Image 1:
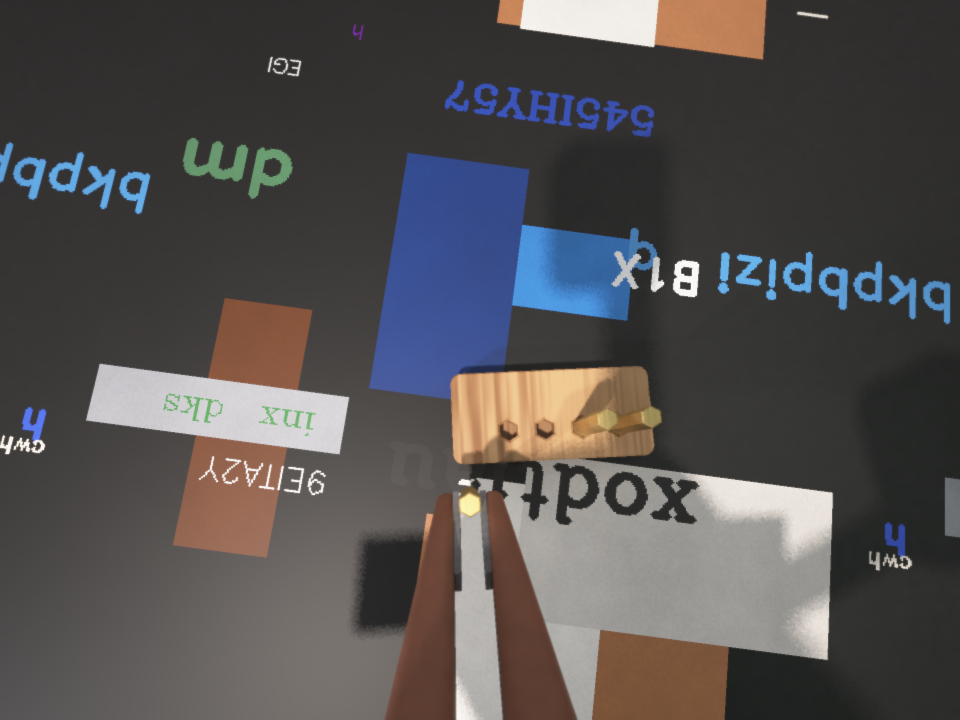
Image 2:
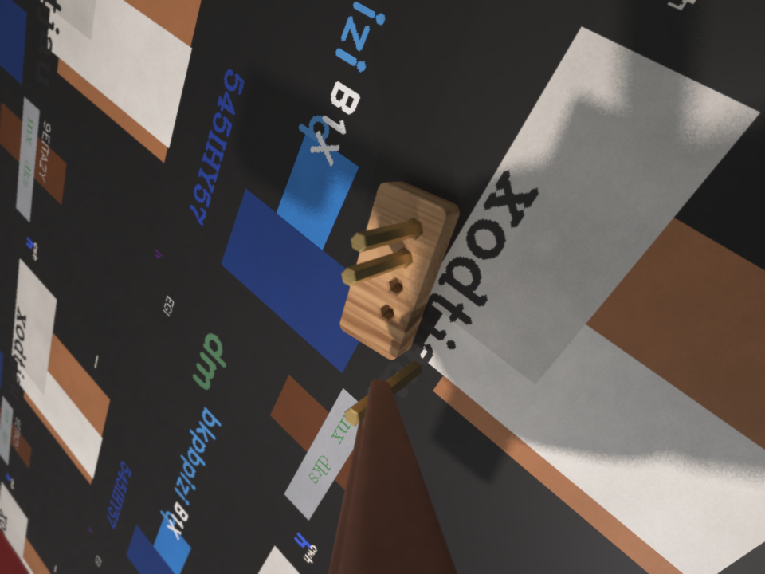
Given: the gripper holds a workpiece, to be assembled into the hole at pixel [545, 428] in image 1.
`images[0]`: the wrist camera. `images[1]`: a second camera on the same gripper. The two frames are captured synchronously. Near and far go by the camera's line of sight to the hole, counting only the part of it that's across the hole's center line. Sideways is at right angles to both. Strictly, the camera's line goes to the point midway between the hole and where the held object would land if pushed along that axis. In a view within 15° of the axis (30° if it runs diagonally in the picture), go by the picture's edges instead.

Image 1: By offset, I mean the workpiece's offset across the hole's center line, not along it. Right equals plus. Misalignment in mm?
-21.6 mm
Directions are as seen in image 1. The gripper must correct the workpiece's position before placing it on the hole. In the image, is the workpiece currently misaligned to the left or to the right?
To the left
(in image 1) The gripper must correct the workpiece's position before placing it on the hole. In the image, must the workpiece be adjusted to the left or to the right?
To the right
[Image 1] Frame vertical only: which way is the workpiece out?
Toward the bottom
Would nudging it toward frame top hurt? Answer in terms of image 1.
No
